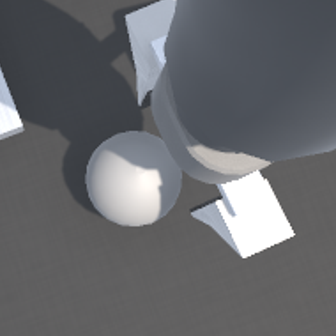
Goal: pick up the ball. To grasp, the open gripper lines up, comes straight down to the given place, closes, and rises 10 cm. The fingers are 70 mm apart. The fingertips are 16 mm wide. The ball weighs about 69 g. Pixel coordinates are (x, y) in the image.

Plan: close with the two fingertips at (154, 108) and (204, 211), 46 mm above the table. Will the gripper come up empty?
Yes.
